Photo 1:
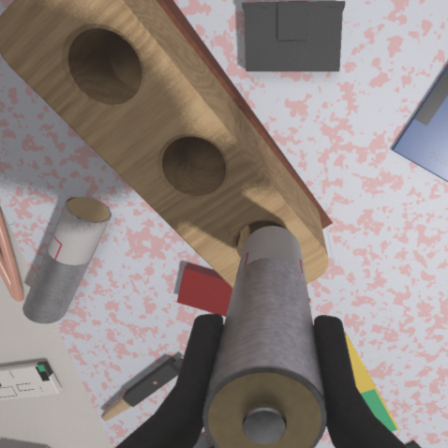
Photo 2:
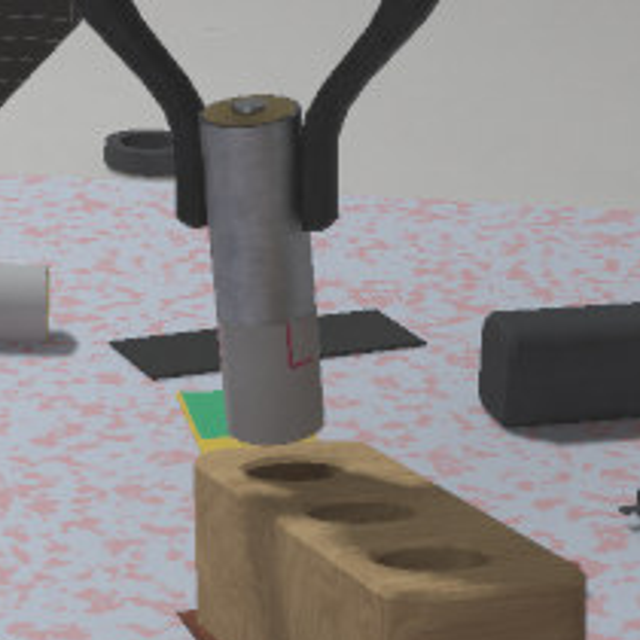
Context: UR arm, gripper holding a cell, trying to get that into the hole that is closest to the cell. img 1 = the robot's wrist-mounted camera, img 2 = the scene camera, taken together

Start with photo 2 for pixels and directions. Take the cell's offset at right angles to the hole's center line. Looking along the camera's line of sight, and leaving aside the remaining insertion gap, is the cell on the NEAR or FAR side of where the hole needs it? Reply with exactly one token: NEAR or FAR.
NEAR
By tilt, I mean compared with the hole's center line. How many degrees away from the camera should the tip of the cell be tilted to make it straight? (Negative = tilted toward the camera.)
-11°
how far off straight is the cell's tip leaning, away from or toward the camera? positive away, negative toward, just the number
+11°
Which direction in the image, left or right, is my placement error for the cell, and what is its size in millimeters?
Left, 4.4 mm
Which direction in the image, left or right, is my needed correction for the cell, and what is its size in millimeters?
Right, 4.4 mm
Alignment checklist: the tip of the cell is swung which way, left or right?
right
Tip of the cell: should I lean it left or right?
Left.
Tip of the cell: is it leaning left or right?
Right.
